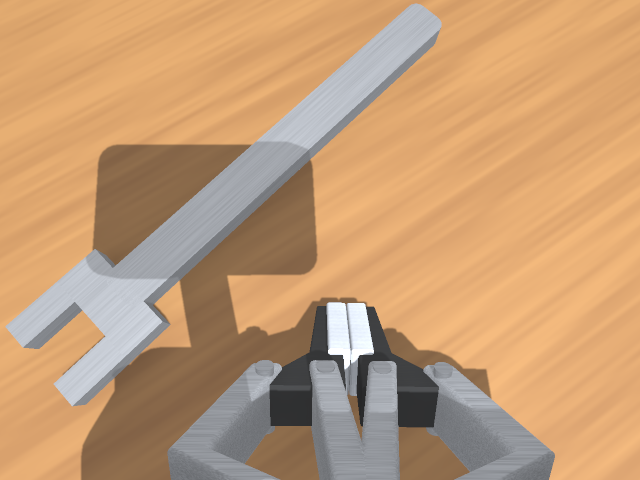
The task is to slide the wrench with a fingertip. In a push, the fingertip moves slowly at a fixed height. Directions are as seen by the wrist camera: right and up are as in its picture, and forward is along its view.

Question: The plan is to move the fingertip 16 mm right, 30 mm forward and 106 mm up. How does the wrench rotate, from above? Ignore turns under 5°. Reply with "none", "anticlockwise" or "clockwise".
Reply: anticlockwise

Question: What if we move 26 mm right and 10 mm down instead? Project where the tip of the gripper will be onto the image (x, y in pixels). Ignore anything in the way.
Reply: [426, 353]

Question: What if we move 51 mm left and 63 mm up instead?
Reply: [187, 126]

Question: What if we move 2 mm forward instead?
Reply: [343, 322]
